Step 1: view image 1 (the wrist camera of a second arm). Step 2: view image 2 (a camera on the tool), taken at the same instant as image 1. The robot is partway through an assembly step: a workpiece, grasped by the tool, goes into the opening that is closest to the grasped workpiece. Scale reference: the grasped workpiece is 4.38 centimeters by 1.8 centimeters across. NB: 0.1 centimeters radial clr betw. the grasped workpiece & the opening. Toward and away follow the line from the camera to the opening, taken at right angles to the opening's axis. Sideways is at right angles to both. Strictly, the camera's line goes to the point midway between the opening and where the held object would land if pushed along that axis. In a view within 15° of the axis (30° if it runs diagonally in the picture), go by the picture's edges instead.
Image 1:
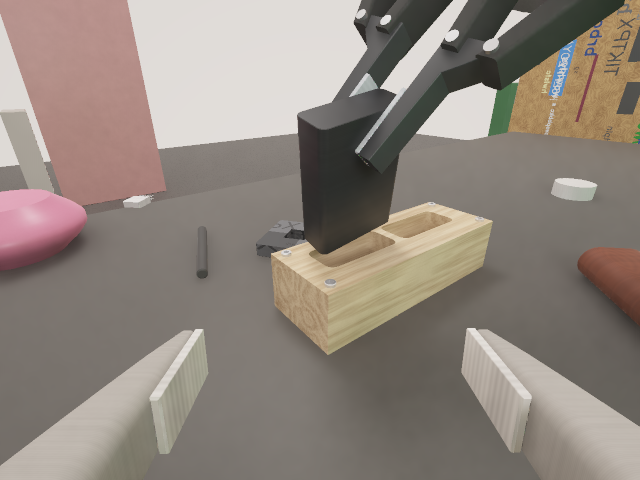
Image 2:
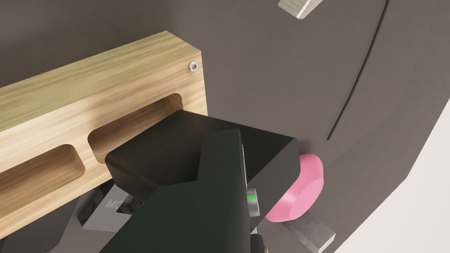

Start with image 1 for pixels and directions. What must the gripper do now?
Tilt the workpiece's rear end 18.3 deg away from the camera, pivoting on its leading end. Shift the workpiece 3 mm right and 4 mm towards the camera. Then slide it straight in.
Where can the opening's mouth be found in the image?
(353, 247)
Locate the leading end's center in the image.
(347, 228)
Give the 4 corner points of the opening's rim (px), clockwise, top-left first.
(305, 253), (371, 230), (399, 242), (331, 269)
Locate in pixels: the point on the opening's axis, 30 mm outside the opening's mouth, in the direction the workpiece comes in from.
(356, 190)
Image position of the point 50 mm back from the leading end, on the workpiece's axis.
(352, 135)
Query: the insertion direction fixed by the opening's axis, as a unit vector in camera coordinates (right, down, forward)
[0.01, 0.90, 0.43]
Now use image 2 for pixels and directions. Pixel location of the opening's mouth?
(141, 127)
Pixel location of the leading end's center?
(152, 146)
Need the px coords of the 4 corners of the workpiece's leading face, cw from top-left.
(101, 156), (182, 106), (192, 138), (118, 190)
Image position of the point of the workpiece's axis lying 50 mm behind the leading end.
(237, 180)
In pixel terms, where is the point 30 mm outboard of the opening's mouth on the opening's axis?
(176, 164)
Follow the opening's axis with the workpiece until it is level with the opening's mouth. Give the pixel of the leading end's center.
(143, 136)
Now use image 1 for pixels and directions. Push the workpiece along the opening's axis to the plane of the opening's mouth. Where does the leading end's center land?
(346, 243)
